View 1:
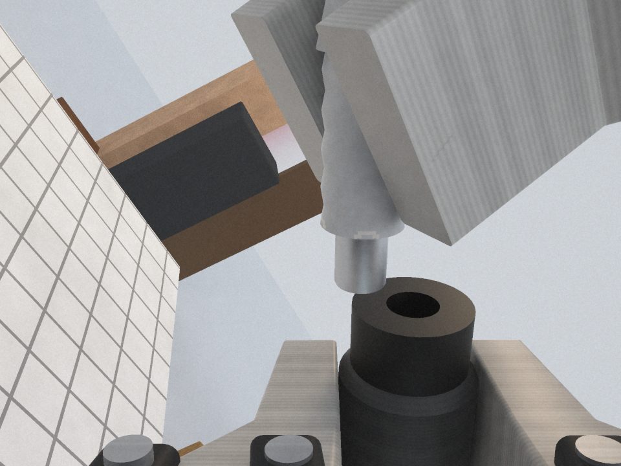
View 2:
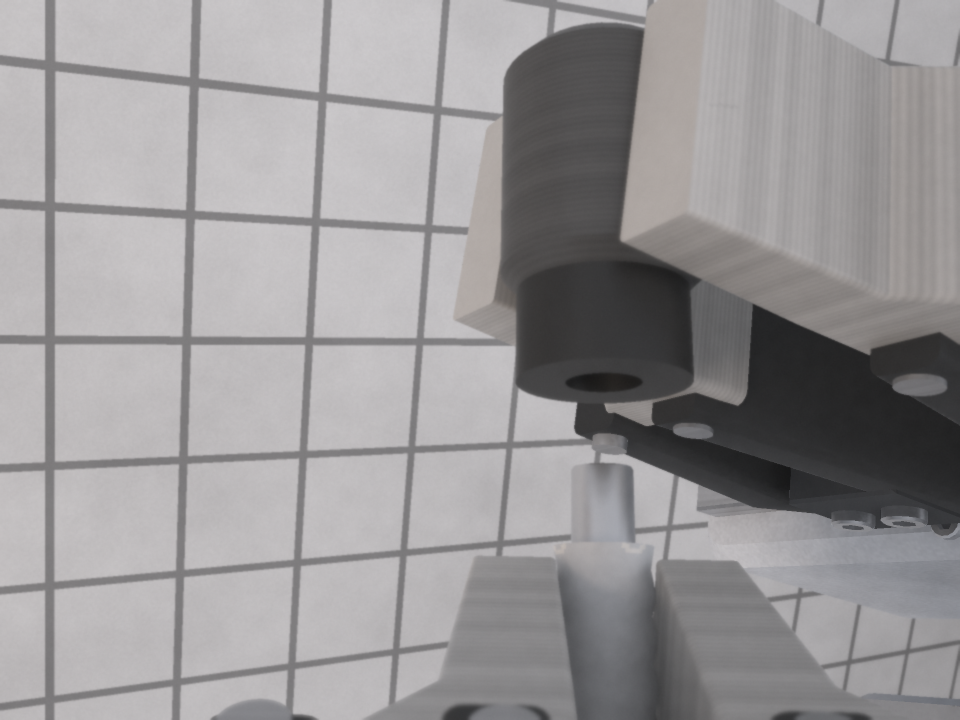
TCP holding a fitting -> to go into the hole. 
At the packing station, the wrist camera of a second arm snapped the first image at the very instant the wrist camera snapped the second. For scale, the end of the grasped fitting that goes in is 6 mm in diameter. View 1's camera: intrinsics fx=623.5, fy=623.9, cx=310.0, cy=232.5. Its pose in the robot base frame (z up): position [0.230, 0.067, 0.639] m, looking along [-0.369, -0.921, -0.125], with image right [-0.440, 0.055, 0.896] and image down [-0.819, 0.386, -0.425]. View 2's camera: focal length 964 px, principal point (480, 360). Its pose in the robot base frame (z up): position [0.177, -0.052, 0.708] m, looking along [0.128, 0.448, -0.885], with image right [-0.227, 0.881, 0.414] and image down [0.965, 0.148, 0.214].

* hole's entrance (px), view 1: (412, 304)
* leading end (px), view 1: (360, 282)
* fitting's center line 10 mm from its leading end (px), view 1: (363, 201)
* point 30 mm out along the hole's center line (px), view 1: (431, 65)
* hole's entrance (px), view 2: (603, 382)
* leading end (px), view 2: (601, 467)
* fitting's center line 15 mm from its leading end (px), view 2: (604, 629)
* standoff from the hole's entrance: 6 mm
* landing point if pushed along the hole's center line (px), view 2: (601, 407)
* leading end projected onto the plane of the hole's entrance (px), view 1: (358, 326)
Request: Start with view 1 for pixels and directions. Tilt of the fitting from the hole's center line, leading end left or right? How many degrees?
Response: 0°
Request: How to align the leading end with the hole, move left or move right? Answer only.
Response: right
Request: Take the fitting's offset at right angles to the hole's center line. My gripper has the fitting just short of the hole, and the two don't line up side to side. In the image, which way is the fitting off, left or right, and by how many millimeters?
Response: Left, 7 mm
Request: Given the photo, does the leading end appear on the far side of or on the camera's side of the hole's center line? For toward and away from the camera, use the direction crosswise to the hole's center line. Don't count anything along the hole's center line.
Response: camera's side
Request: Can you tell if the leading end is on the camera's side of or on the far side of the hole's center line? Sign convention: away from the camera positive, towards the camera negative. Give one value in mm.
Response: -7
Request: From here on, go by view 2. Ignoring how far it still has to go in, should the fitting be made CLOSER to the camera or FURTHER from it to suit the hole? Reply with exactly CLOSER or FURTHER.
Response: CLOSER
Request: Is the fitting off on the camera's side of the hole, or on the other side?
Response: the other side
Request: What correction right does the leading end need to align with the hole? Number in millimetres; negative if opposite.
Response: 0
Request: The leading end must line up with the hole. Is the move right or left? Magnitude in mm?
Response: 0 mm
